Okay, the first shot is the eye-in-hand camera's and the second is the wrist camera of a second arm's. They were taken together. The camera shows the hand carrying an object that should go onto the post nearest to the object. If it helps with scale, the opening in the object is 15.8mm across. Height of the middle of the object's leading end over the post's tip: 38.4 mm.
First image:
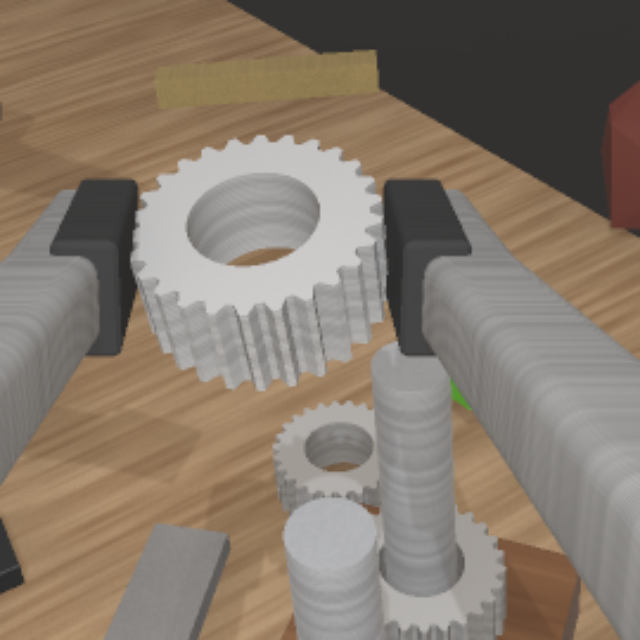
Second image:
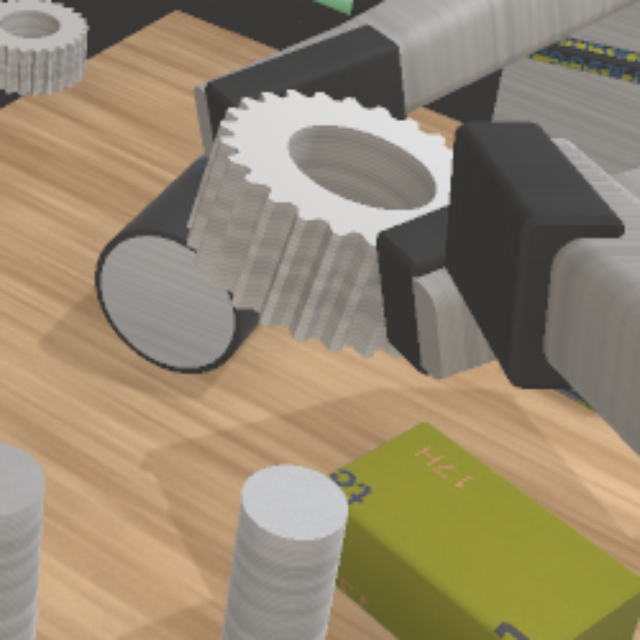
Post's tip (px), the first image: [329, 532]
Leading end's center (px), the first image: [268, 292]
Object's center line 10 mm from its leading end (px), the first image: [256, 235]
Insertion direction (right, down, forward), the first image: [0.11, 0.86, 0.50]
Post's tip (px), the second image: [294, 501]
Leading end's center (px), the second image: [323, 267]
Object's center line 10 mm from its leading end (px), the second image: [353, 189]
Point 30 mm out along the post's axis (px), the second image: [327, 301]
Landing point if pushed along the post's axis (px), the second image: [281, 534]
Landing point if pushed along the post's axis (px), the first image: [297, 512]
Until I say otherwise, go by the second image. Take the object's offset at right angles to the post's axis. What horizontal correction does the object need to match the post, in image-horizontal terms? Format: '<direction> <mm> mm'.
right 0.9 mm
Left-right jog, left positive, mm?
-0.9 mm
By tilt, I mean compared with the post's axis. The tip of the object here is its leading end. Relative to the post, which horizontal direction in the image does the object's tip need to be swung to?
Right
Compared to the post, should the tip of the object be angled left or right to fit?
Right.
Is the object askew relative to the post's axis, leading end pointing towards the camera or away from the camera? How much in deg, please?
Towards, 4°
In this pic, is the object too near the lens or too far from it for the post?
Too near
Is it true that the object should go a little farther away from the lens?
Yes
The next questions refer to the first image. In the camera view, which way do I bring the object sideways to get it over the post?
To the right
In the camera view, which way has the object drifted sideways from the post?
To the left
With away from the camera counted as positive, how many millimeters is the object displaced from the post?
4.3 mm
